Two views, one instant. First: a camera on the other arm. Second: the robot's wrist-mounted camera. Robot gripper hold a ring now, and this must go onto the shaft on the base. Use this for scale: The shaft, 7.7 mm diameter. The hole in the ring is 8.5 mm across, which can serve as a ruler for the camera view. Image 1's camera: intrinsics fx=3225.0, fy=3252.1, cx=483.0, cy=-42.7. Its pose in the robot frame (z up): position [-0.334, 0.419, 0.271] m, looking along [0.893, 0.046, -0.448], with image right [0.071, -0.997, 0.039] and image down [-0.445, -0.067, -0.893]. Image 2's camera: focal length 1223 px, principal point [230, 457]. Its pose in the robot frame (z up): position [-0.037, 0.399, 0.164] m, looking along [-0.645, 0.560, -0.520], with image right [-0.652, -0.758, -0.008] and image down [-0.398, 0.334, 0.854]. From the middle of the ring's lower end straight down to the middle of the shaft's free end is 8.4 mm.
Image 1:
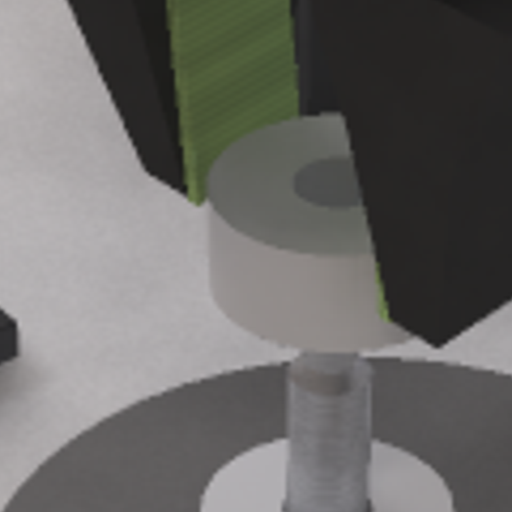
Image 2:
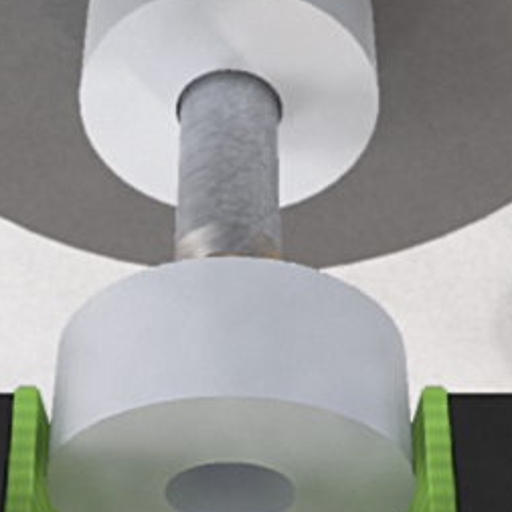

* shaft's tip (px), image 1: [330, 358]
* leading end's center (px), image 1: [340, 279]
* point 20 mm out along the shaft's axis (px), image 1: [334, 166]
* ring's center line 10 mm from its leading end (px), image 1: [339, 183]
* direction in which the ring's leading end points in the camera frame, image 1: [-0.02, 0.88, 0.47]
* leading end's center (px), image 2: [231, 363]
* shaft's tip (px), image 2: [227, 273]
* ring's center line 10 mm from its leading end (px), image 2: [230, 493]
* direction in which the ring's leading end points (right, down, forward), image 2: [0.01, -0.87, 0.49]
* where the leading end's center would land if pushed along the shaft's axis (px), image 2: [232, 268]
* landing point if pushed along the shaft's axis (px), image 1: [338, 357]
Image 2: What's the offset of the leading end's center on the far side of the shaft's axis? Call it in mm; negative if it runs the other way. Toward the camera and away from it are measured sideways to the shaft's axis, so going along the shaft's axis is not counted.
-0.6
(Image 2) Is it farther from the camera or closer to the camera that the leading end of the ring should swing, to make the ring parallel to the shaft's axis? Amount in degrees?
farther, 2°
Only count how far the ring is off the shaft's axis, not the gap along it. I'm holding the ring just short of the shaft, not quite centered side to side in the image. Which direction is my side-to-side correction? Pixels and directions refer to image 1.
Leftward.
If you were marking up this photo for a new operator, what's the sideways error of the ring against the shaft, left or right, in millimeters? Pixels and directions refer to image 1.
Right, 0.7 mm
